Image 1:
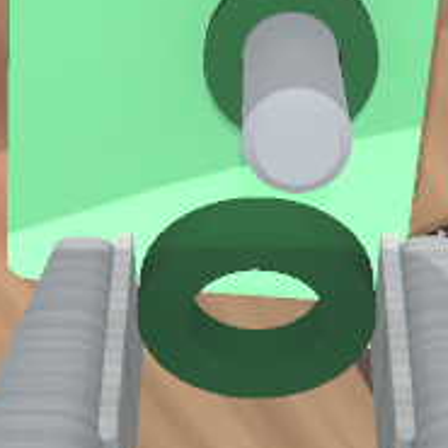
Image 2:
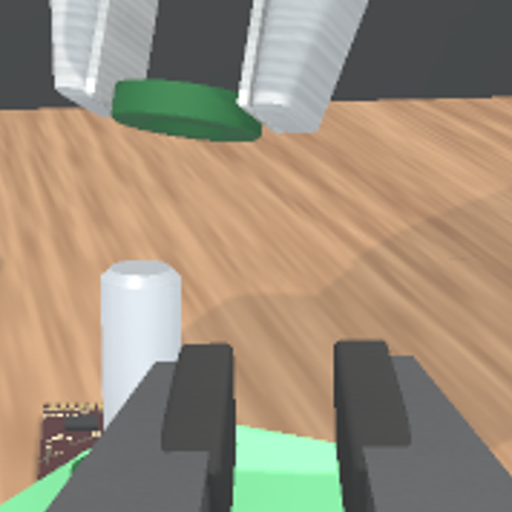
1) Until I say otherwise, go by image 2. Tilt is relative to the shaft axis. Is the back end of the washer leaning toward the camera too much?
No

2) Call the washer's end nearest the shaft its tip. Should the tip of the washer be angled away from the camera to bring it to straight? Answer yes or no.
yes

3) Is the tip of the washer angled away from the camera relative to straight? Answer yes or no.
no

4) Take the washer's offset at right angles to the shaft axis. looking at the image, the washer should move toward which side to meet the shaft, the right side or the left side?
the left side

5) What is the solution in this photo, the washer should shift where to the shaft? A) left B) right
A

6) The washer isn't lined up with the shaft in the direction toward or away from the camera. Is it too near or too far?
Too far

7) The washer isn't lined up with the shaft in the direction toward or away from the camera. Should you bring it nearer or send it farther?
Nearer

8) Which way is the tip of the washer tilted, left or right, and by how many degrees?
Left, 8 degrees

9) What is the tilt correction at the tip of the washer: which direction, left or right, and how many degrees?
Right, 8°

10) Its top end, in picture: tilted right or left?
right
